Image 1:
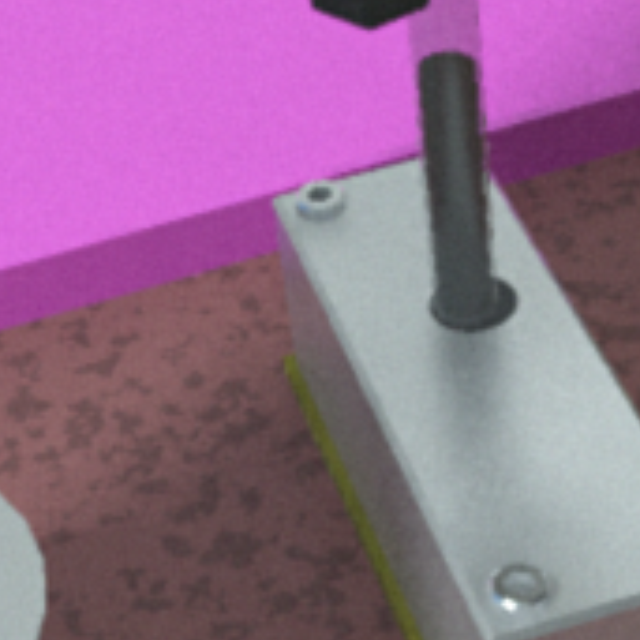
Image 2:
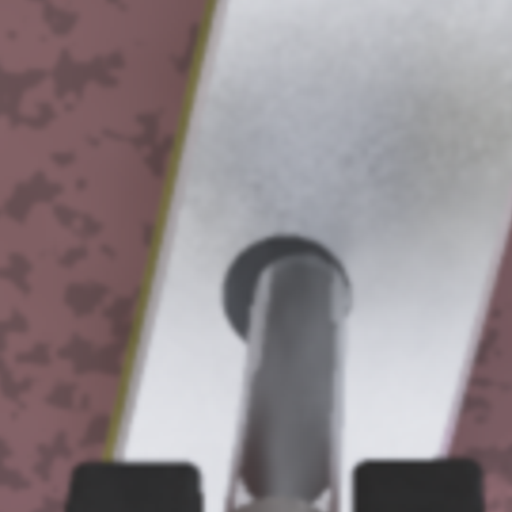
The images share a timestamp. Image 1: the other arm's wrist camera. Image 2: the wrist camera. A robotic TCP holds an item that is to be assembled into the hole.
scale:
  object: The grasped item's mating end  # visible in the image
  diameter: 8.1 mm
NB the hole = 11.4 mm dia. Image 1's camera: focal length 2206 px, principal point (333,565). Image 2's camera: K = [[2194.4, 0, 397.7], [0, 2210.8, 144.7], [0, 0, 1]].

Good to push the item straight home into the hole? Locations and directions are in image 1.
Yes. It's lined up and straight, so slide it straight in.
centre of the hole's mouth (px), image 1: (473,302)
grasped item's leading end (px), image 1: (465,307)
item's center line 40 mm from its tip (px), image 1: (443,31)
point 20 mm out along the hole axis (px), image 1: (463,172)
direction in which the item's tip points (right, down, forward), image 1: [0.10, 0.69, 0.72]
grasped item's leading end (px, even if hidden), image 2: (301,294)
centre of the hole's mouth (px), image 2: (286,296)
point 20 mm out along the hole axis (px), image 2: (276,386)
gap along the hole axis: 0.2 mm
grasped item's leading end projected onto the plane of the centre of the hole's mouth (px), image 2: (301,293)
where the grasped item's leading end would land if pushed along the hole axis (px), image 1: (465,308)
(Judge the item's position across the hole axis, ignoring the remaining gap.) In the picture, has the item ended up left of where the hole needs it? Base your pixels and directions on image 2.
No
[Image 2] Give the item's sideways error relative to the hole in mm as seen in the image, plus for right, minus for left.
+1.3 mm
